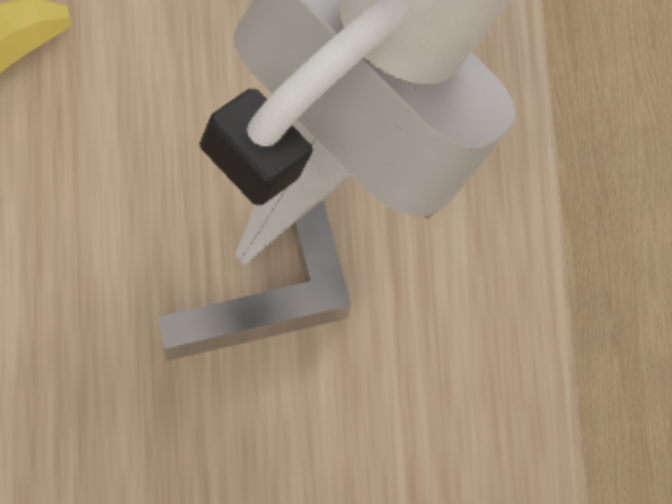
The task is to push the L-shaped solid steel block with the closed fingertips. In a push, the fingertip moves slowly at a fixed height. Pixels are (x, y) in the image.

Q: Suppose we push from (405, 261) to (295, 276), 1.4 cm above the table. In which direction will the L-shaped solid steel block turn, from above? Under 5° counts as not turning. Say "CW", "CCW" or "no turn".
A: no turn
